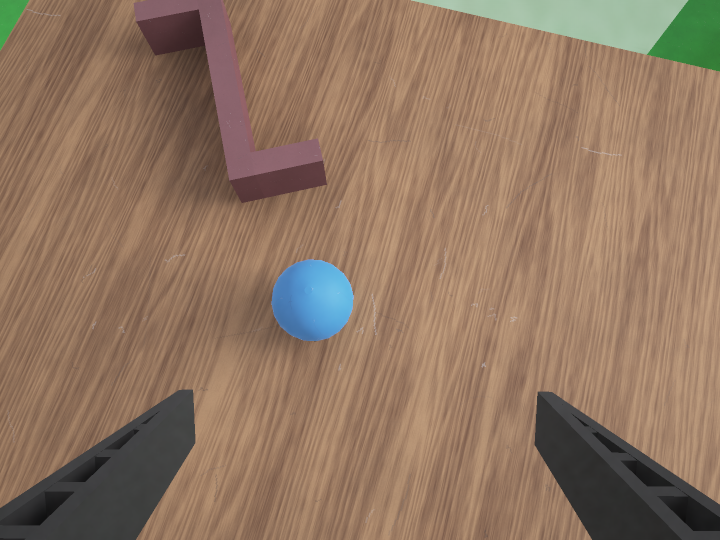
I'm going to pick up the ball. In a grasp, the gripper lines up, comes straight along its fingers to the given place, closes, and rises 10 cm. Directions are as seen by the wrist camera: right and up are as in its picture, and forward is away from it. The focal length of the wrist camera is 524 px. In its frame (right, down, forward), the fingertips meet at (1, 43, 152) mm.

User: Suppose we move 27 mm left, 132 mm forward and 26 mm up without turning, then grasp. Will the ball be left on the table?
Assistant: No
